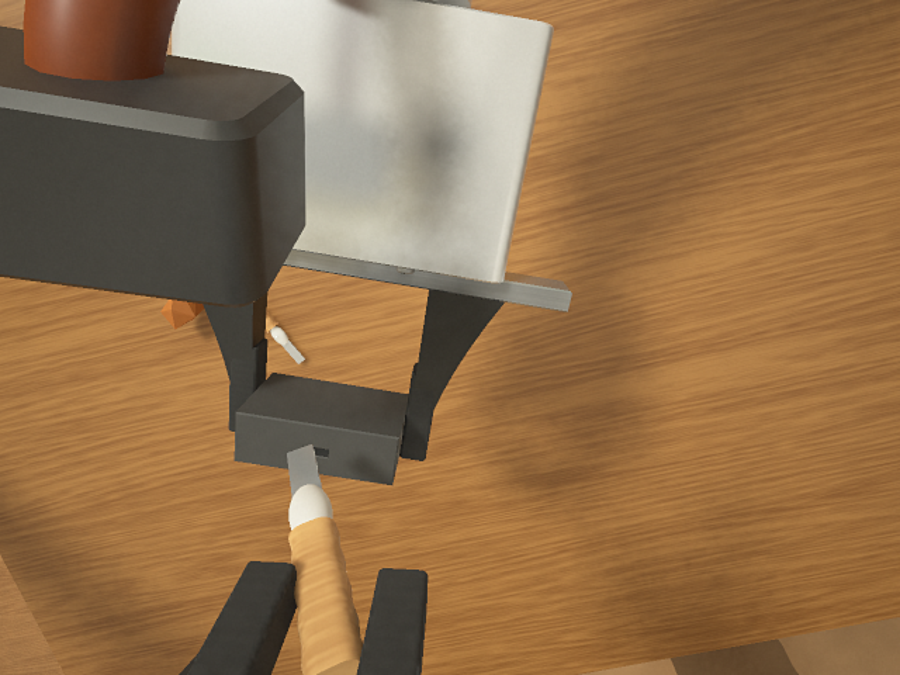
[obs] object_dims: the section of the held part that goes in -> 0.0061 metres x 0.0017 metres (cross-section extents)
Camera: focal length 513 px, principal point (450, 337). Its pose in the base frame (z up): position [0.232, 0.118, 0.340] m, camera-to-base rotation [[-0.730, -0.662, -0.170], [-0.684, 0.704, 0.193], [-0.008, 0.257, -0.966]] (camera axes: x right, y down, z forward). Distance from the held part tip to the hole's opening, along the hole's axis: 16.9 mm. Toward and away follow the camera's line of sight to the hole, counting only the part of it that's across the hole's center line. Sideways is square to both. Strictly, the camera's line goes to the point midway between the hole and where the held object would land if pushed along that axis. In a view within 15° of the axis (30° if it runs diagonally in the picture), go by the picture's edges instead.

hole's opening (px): (316, 452)

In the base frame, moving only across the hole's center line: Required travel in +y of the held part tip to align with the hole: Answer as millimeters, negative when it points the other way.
8.7

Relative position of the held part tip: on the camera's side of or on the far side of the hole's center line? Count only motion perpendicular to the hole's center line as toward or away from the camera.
camera's side

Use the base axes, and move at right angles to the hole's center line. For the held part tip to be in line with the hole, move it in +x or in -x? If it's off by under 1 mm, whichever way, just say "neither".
-x

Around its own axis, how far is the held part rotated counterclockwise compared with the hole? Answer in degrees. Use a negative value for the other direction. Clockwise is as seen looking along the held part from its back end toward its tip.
21

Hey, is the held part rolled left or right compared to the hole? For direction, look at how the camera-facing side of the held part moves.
left

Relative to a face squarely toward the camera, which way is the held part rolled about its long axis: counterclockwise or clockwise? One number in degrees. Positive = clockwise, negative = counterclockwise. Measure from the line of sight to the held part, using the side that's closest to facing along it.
-10
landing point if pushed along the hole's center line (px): (319, 418)

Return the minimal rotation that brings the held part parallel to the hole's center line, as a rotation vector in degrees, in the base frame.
[-12, 19, -1]
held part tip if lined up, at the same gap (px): (297, 488)
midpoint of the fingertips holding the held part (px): (338, 586)
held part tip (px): (300, 451)

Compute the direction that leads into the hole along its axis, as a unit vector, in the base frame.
[0.02, -0.05, -1.00]

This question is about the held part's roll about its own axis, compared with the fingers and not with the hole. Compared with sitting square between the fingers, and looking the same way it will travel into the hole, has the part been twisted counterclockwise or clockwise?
counterclockwise

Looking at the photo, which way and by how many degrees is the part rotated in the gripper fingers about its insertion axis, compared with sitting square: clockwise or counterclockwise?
counterclockwise, 13°

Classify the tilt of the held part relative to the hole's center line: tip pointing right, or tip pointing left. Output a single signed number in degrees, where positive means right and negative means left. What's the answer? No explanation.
-21

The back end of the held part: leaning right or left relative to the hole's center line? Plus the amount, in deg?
21° right
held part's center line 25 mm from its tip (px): (311, 520)
